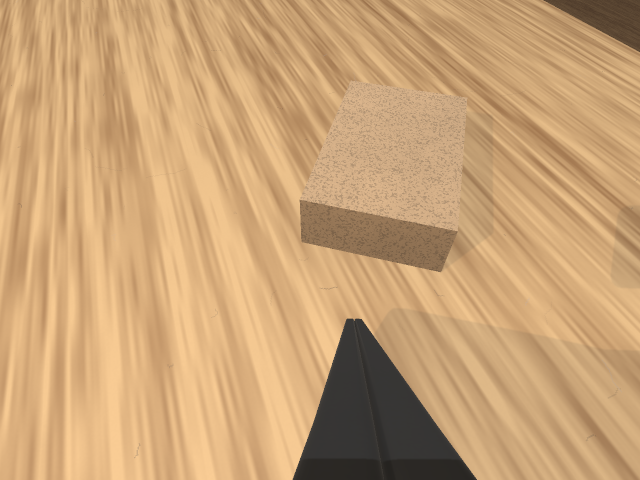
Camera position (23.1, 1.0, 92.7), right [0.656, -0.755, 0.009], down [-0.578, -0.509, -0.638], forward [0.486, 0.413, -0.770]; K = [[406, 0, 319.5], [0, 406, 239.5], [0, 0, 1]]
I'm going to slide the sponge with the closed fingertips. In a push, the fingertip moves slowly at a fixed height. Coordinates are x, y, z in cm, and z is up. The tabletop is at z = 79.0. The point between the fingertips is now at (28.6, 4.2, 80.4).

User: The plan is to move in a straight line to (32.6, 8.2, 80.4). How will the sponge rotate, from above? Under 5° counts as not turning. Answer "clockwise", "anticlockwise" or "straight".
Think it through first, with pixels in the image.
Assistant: The push goes from (353, 334) to (336, 210).
In the image, it goes mostly up.
The center of mass is at (390, 164).
The push's line passes left of the center of mass.
Pushing up, left of the center of mass, turns it clockwise.
Answer: clockwise

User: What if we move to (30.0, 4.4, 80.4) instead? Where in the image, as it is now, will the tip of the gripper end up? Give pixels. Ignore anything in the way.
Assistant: (372, 303)

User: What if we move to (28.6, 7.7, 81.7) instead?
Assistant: (274, 253)

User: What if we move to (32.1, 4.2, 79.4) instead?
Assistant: (406, 283)

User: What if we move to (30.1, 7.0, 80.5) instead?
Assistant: (319, 258)
